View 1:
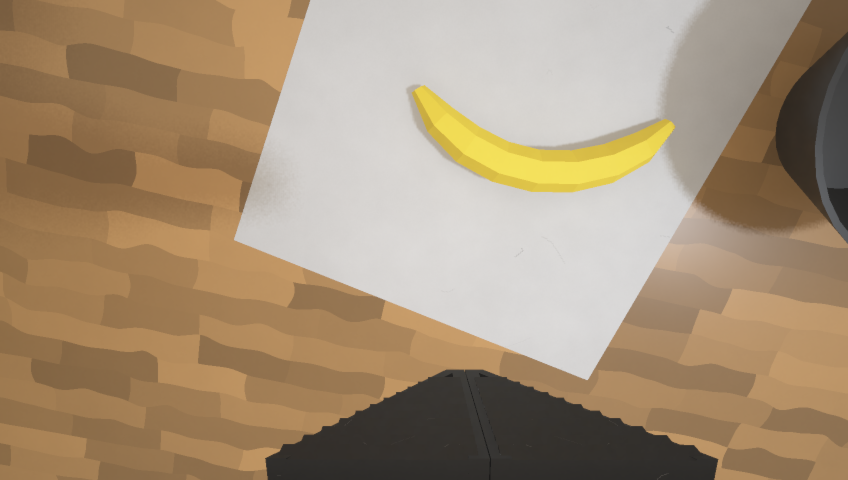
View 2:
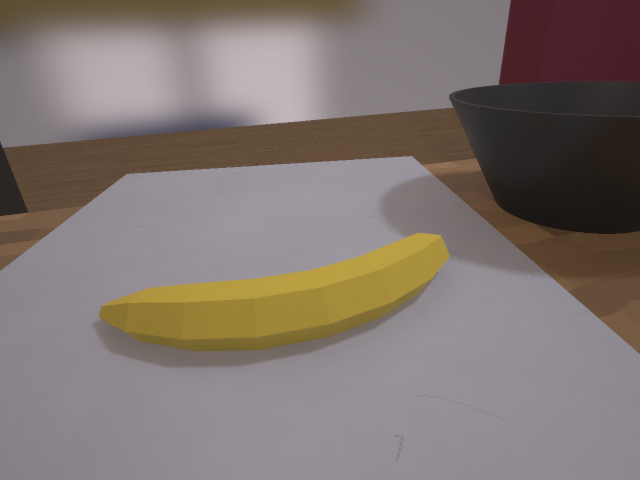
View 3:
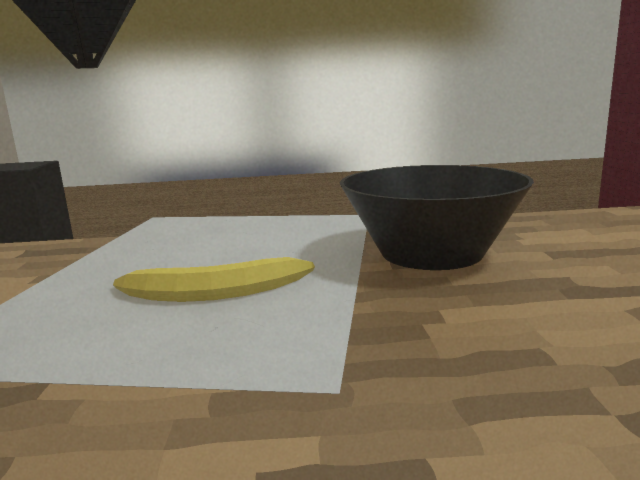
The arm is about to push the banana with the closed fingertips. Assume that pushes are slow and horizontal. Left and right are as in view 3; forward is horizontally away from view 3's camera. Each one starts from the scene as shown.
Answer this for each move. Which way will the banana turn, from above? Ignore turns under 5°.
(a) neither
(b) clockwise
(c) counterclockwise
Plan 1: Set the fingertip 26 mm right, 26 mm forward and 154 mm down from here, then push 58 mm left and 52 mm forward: b
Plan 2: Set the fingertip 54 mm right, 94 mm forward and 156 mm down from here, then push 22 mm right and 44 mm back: b
